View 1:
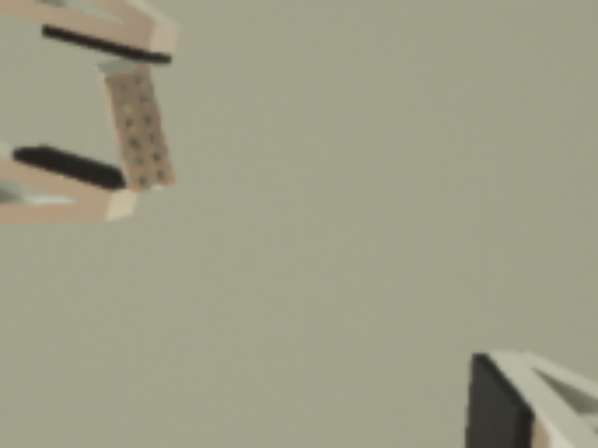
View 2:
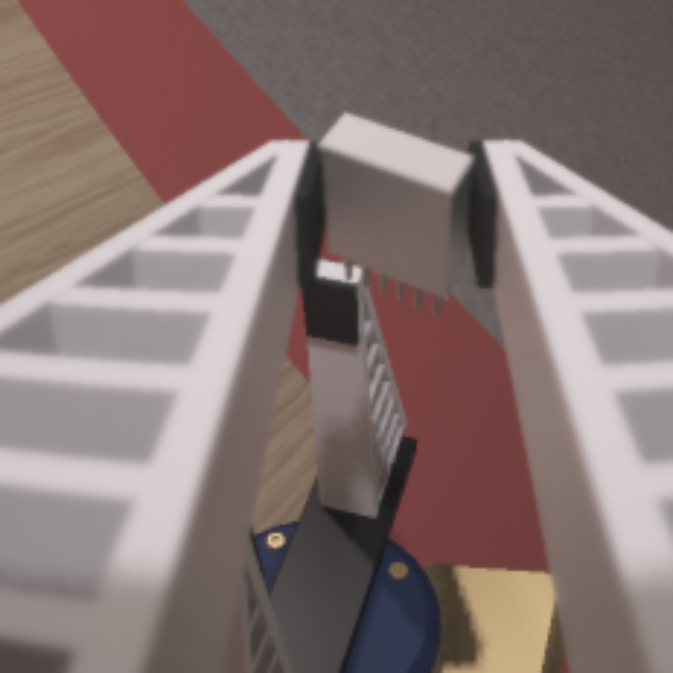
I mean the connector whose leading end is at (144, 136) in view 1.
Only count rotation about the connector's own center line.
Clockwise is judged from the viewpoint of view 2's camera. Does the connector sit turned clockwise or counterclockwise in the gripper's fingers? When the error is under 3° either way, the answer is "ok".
Clockwise
